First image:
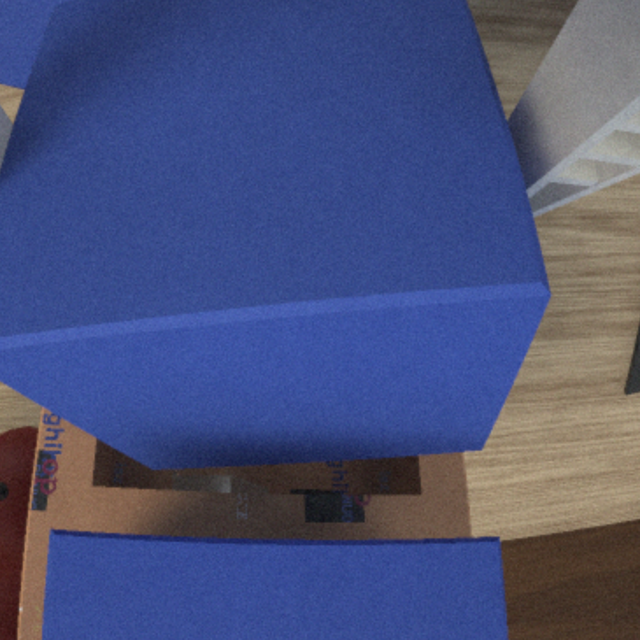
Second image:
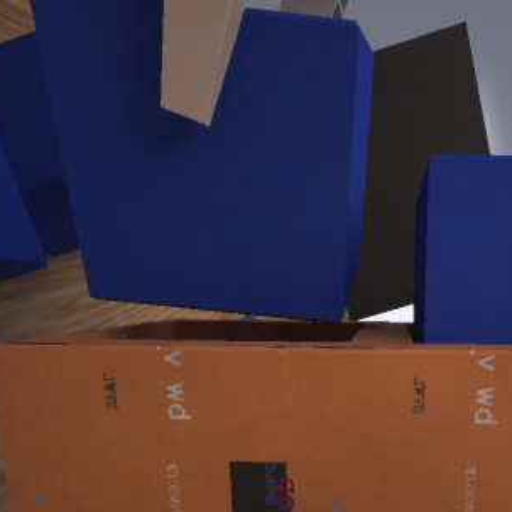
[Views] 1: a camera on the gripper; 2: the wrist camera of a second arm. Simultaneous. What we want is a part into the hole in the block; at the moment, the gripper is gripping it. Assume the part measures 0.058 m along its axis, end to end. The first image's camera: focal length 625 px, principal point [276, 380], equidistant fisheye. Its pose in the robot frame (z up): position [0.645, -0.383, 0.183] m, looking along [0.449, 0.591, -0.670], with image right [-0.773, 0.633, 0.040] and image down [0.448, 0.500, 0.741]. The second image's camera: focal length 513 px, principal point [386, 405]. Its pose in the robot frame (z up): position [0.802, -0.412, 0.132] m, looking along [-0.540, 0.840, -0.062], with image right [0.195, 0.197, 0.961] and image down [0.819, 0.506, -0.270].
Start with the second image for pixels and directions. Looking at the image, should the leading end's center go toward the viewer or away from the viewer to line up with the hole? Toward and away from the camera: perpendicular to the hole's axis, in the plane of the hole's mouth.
Toward
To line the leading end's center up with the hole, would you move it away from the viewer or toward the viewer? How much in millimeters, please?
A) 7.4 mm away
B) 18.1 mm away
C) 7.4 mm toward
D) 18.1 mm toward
C
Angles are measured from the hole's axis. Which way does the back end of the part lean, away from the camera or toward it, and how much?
Toward the camera, 18 degrees.
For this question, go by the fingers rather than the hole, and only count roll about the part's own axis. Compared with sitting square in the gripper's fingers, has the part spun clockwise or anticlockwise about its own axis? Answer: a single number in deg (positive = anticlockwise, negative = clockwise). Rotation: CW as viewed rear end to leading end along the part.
0
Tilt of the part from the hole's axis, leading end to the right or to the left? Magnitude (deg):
0°
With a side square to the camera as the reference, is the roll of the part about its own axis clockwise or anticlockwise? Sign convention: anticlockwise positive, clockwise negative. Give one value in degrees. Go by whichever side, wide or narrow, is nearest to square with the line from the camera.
-15
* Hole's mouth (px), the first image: [261, 344]
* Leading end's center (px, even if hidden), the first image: [308, 311]
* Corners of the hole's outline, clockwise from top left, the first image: [127, 220], [393, 235], [421, 495], [91, 486]
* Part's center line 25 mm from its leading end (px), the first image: [282, 240]
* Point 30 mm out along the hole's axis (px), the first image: [276, 257]
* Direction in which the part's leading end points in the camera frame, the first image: [0.20, 0.34, 0.92]
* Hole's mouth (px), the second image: [243, 329]
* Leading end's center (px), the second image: [248, 276]
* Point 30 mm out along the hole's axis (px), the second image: [237, 212]
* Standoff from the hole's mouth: 14.0 mm
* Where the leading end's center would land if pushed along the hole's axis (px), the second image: [251, 326]
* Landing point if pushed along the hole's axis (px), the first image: [298, 346]
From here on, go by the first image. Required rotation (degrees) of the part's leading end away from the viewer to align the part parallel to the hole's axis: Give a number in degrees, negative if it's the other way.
-9
